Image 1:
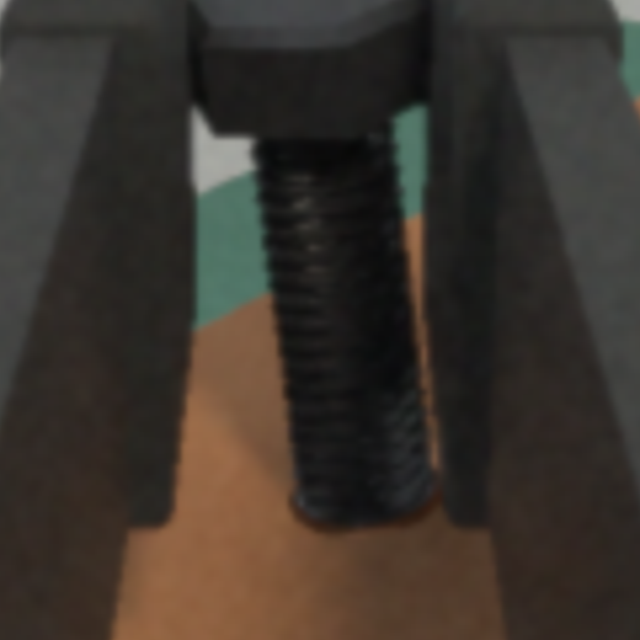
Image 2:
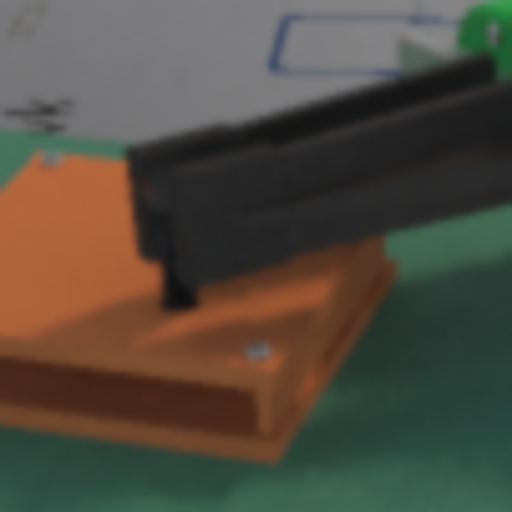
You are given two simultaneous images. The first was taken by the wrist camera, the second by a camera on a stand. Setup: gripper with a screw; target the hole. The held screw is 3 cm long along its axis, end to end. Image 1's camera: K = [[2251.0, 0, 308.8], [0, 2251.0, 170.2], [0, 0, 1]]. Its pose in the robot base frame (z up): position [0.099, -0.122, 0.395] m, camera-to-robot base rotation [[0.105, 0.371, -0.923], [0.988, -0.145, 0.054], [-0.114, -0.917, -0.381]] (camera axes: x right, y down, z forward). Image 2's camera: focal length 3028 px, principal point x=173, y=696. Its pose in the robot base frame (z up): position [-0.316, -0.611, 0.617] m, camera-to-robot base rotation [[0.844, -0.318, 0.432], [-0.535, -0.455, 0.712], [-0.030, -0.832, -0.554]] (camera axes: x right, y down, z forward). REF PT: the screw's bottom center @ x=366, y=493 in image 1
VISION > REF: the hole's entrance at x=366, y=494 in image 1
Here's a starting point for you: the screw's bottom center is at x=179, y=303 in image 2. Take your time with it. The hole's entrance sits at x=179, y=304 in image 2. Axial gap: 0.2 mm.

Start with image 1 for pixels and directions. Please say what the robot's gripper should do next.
It's lined up and straight, so guide it straight in.
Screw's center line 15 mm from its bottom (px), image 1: x=336, y=249
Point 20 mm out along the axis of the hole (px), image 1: x=326, y=164
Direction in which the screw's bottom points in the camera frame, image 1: [0.12, 0.91, 0.39]
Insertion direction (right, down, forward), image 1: [0.11, 0.92, 0.38]
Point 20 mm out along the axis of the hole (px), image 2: x=176, y=219
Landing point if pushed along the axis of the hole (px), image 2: x=179, y=304
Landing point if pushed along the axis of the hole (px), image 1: x=366, y=495
